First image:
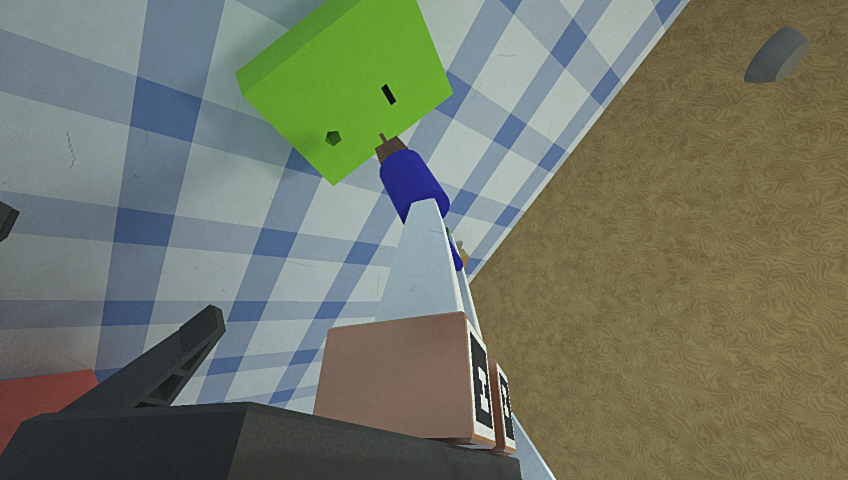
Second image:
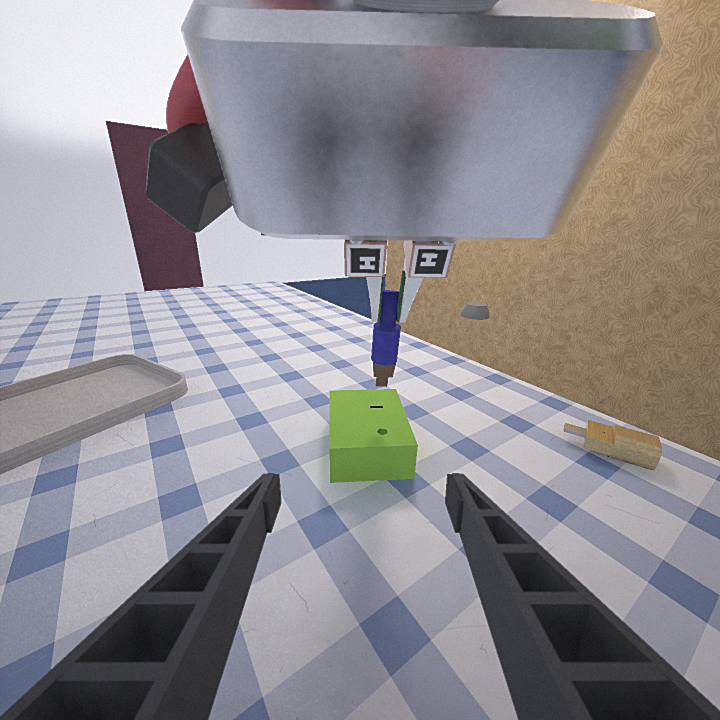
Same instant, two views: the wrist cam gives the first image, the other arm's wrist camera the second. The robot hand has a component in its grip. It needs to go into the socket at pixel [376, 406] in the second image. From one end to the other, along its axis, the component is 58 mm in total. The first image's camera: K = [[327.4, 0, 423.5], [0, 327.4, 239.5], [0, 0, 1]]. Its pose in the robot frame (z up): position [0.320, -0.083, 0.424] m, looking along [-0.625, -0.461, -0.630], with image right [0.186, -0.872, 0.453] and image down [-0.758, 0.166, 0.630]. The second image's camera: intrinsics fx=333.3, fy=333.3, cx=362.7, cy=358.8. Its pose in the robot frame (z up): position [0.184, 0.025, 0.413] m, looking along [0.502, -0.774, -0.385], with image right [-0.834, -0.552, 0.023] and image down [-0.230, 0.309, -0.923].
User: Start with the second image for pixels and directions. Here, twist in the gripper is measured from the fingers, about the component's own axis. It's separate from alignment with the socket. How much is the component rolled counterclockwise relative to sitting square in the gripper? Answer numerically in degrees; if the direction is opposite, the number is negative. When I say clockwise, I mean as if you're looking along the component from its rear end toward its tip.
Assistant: 0
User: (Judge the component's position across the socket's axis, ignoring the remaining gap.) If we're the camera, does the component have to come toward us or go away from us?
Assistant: away from us
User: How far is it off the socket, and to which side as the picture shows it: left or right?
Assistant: 2.5 mm to the right
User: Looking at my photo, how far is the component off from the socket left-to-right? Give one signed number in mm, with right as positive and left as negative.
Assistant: +2.5 mm
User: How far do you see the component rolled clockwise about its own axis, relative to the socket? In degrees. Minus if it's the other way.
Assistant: 5
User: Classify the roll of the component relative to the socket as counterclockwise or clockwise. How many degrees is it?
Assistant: Clockwise, 5°
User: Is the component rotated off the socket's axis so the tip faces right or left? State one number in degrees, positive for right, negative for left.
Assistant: -2
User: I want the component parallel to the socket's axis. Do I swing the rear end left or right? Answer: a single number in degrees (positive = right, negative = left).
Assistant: -2
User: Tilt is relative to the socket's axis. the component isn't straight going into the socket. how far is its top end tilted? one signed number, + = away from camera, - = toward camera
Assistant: -6°
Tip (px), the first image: [384, 140]
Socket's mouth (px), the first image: [388, 94]
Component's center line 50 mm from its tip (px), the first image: [442, 239]
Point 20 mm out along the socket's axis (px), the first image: [410, 114]
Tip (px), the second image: [381, 385]
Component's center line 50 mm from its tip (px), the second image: [389, 306]
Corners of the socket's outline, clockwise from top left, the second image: [370, 406], [382, 405], [382, 407], [370, 408]
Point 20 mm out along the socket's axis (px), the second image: [377, 379]
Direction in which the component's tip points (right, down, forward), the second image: [-0.06, 0.88, 0.48]
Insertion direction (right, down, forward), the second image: [-0.02, 0.92, 0.38]
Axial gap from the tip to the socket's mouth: 22.3 mm
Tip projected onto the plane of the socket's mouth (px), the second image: [379, 417]
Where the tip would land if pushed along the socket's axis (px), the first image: [363, 116]
